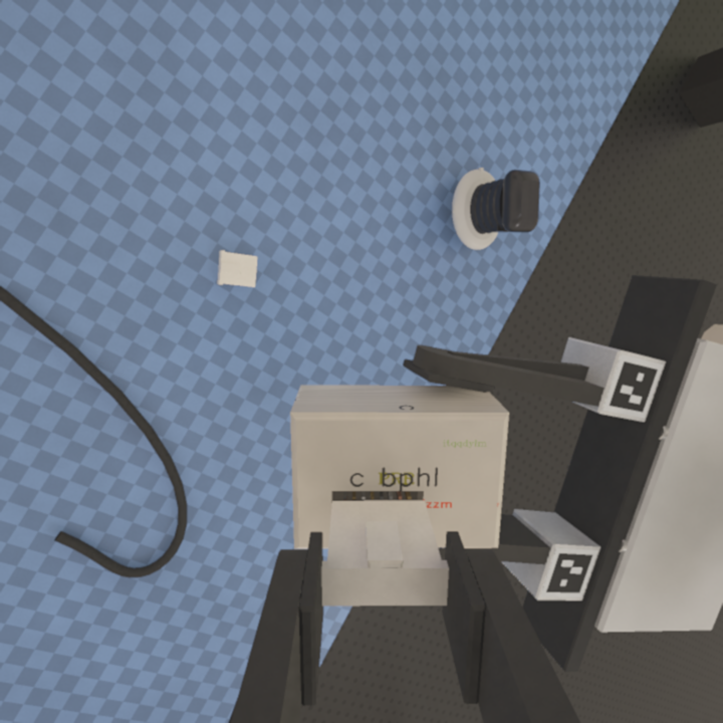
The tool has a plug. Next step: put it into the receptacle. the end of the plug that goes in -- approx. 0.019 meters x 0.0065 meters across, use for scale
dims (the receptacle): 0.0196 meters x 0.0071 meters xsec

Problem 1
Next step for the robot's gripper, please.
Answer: It's lined up and straight, so slide it straight in.

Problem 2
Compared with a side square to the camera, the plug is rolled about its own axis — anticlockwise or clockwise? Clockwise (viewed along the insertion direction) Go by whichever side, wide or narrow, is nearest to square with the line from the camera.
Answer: clockwise
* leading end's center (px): (378, 514)
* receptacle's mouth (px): (377, 506)
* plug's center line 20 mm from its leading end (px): (384, 578)
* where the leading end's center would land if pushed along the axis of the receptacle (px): (377, 506)
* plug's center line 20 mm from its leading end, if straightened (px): (384, 578)
